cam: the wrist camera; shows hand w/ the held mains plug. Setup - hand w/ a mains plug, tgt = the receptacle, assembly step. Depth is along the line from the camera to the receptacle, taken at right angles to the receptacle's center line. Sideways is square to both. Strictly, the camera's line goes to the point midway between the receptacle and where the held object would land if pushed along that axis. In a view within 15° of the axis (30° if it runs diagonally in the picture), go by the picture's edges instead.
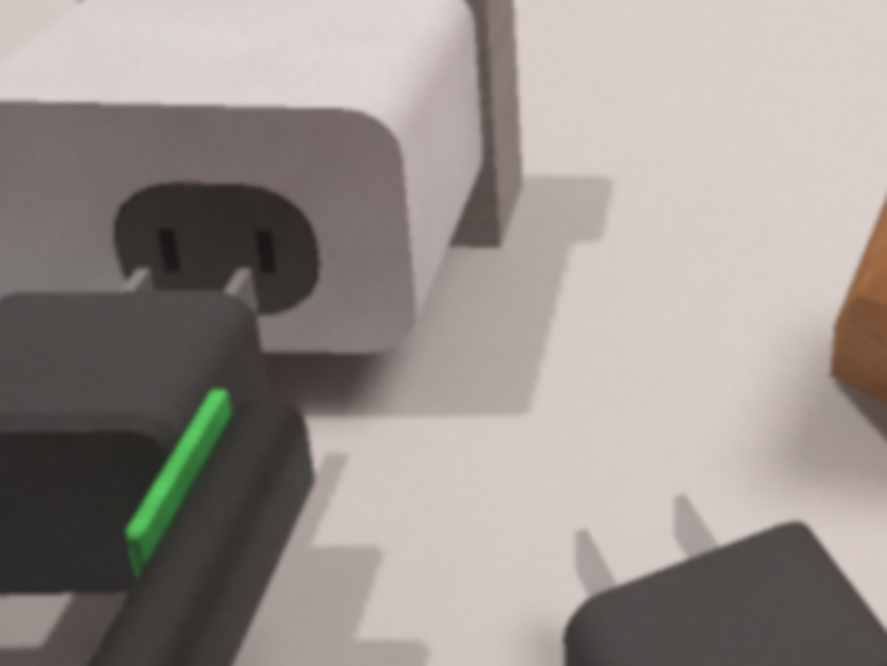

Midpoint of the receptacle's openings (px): (217, 251)
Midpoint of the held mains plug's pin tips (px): (199, 287)
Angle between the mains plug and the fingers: 0°
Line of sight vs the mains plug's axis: 39°
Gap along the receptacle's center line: 8.0 mm
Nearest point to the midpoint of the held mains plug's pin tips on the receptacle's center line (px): (194, 283)
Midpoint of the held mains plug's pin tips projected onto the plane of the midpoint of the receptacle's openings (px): (221, 255)
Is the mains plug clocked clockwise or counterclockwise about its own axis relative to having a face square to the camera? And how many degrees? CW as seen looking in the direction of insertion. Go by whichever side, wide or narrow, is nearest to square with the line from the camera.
Counterclockwise, 35°
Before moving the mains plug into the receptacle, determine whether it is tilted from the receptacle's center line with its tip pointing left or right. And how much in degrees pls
0°
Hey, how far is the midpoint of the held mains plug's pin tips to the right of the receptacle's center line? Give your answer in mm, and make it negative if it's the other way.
0.8
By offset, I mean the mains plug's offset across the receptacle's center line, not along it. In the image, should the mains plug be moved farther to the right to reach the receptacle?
No
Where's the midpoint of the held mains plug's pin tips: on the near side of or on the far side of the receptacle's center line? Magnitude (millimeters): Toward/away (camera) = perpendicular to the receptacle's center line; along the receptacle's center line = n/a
Far side, 0.3 mm
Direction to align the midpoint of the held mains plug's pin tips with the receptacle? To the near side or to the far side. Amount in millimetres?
Near side, 0.3 mm
